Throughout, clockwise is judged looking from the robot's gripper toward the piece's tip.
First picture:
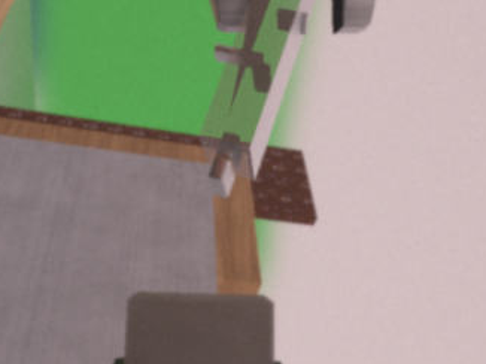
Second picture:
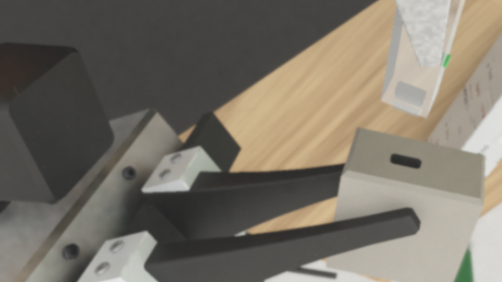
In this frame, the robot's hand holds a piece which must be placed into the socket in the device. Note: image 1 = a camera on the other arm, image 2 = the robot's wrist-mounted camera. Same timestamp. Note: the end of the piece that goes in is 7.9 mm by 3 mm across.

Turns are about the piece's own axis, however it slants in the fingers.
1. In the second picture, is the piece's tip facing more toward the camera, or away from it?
away
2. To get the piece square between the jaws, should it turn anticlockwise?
yes
